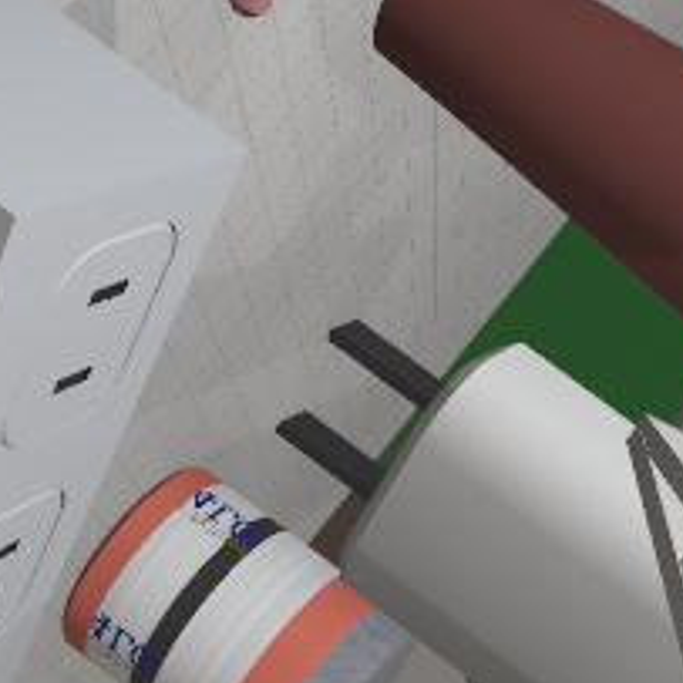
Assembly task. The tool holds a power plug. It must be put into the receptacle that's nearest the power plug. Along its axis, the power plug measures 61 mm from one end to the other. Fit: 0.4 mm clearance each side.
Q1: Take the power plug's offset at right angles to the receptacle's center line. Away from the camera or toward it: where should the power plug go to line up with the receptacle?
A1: Away from it
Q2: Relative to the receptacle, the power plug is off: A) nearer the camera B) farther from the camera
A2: A
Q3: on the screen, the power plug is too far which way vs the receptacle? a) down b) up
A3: b
